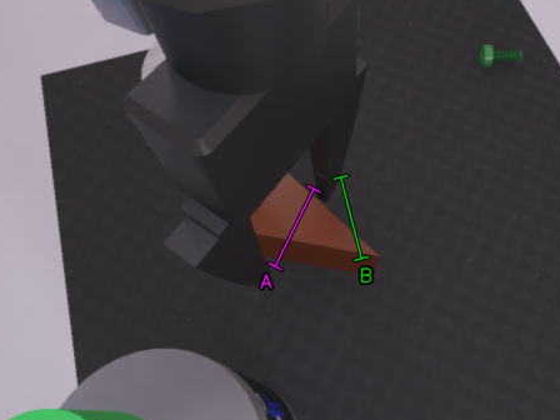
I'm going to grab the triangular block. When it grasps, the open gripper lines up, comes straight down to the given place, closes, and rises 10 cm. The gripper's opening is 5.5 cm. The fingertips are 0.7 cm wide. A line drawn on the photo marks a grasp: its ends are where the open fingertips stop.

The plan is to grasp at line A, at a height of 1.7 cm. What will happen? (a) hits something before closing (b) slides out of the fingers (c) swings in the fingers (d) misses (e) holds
e
